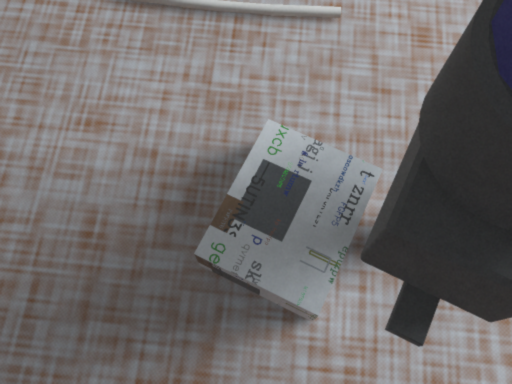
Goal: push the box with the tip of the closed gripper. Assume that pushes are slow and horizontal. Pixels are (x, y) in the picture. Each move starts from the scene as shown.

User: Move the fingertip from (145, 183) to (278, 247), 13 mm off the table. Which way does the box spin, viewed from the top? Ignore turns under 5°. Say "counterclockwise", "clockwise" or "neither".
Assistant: counterclockwise

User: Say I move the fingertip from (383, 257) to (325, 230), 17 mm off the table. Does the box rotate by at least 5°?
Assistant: No

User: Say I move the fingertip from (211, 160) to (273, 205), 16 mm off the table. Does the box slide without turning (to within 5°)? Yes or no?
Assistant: Yes

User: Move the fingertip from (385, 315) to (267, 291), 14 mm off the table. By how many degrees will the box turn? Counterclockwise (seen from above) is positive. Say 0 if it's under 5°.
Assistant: -28

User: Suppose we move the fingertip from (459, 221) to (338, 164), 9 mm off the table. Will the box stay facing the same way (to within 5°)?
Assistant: No.

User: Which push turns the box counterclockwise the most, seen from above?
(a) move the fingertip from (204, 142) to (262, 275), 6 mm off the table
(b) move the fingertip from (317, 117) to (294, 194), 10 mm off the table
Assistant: (a)

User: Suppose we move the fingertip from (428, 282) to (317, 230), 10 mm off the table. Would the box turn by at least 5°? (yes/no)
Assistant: no

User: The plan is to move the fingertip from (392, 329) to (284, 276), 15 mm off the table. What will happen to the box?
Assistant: It slides, and turns clockwise by about 20° (seen from above).

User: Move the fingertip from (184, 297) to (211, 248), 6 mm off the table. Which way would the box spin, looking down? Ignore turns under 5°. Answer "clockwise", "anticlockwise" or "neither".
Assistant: clockwise
